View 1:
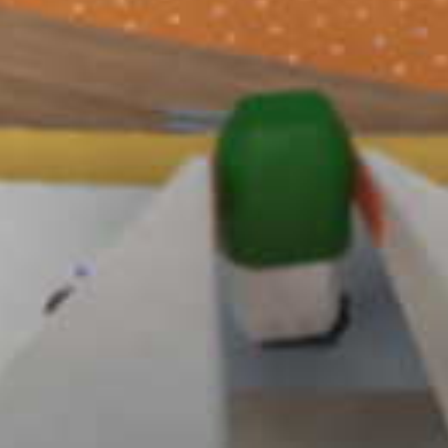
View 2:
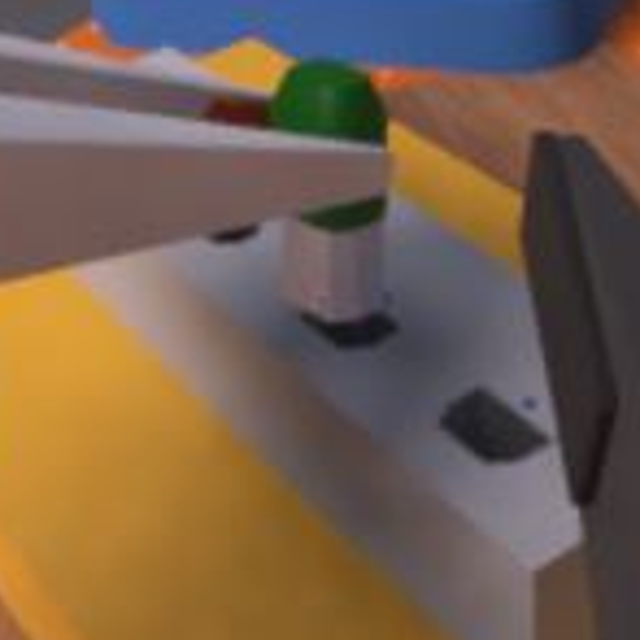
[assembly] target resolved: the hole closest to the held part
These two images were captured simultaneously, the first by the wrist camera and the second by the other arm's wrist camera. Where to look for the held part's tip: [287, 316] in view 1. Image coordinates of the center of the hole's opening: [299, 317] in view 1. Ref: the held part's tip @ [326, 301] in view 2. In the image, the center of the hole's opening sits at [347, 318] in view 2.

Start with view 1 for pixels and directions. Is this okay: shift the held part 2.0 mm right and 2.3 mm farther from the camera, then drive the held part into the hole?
No. Tilt the held part's upper end 4° right and 10° closer to the camera, pivoting on its bottom. Turn it 7° clockwise, as seen from its upper end. Then make that move, and guide it straight in.

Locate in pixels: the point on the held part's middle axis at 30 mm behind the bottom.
[285, 161]

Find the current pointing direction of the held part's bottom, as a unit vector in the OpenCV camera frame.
[0.06, 0.90, 0.43]

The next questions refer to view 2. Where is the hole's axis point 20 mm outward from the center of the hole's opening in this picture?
[334, 214]

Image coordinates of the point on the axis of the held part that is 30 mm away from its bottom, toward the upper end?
[328, 125]

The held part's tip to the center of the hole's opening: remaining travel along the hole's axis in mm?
3.3 mm

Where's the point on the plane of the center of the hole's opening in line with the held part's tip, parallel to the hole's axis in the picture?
[329, 317]

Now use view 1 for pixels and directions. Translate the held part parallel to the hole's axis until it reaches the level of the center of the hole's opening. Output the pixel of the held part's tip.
[285, 328]
